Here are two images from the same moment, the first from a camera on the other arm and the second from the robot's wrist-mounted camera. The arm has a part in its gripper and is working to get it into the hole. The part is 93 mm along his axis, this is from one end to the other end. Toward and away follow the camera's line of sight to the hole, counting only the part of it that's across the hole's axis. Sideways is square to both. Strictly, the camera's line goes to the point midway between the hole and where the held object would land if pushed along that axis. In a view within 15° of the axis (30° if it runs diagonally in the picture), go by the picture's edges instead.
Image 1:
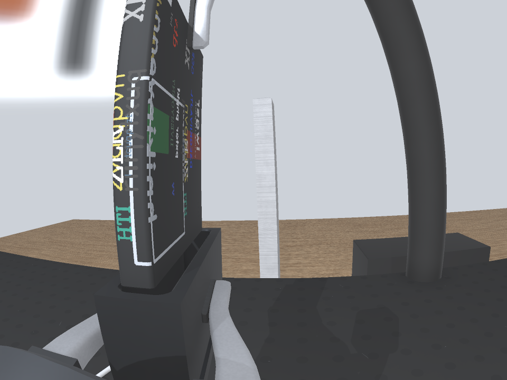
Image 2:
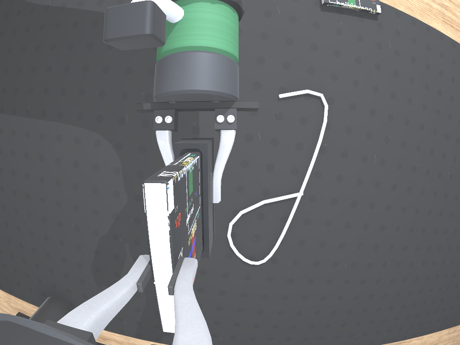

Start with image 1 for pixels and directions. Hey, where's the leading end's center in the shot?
(173, 250)

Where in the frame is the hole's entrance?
(178, 250)

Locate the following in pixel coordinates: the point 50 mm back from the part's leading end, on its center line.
(170, 123)

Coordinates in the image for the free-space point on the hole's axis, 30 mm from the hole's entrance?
(175, 175)

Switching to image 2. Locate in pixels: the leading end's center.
(194, 203)

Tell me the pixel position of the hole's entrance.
(192, 204)

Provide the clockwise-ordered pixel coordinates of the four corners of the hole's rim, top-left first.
(180, 149), (201, 149), (203, 252), (184, 252)

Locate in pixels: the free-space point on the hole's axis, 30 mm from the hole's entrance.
(184, 218)

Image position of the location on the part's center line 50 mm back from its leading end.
(181, 230)

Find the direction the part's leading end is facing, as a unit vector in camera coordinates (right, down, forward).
[0.02, -0.19, 0.98]

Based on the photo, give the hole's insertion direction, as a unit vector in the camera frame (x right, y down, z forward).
[0.02, -0.19, 0.98]

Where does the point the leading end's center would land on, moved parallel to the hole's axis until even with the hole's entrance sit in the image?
(194, 203)

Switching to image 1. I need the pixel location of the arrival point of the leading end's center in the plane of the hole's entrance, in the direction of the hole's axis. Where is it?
(173, 251)

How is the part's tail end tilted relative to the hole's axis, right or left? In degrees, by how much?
0°

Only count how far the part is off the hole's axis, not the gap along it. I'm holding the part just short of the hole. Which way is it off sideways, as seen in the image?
Left.

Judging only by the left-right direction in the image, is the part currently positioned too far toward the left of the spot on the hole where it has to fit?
Yes
